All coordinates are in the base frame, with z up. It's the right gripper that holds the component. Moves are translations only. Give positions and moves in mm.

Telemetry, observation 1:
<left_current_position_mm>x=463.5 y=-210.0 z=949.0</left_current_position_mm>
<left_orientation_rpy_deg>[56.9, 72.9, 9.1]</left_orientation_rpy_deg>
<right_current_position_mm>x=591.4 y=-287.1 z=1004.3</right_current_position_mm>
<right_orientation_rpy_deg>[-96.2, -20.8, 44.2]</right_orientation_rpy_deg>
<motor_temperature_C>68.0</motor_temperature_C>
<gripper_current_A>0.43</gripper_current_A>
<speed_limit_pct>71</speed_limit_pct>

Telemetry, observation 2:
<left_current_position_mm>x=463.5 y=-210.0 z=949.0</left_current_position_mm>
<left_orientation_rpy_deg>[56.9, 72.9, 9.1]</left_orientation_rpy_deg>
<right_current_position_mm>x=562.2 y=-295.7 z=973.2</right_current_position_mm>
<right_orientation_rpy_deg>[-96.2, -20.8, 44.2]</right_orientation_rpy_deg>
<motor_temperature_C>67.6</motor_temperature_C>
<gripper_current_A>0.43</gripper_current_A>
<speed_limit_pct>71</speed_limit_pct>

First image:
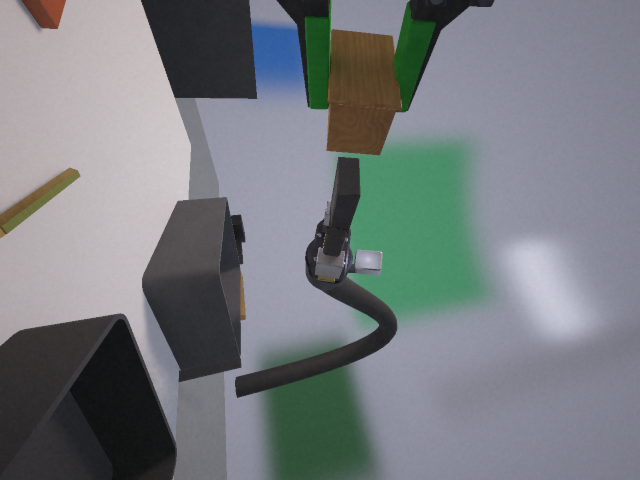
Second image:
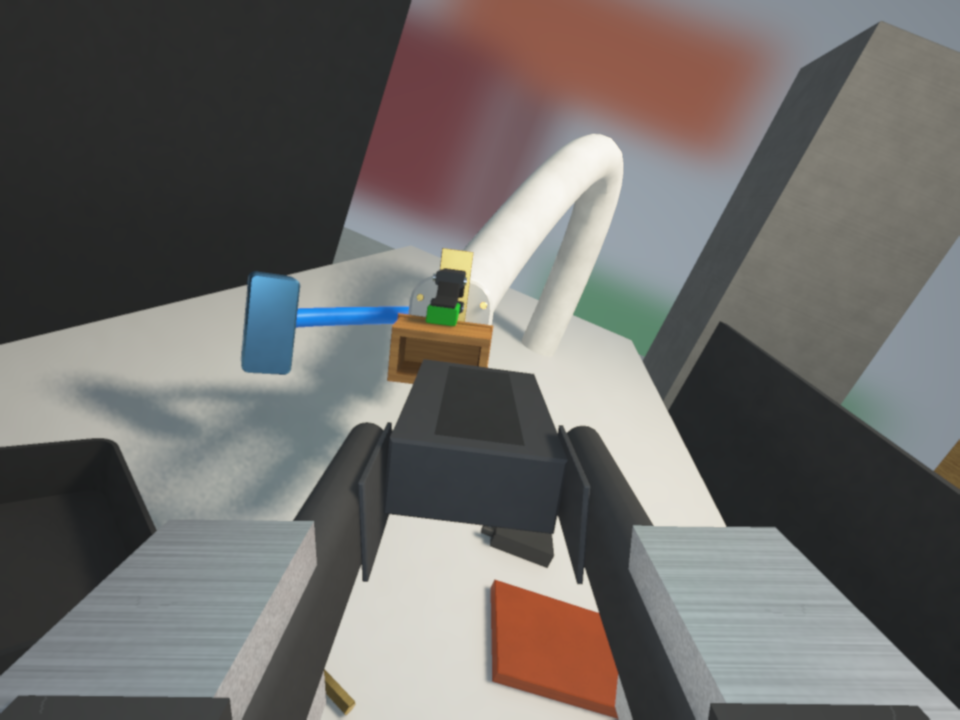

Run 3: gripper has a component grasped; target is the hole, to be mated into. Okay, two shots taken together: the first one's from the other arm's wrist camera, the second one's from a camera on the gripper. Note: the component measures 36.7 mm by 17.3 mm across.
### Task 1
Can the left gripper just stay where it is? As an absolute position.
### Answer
x=463.5 y=-210.0 z=949.0
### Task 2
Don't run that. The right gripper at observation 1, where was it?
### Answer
x=591.4 y=-287.1 z=1004.3
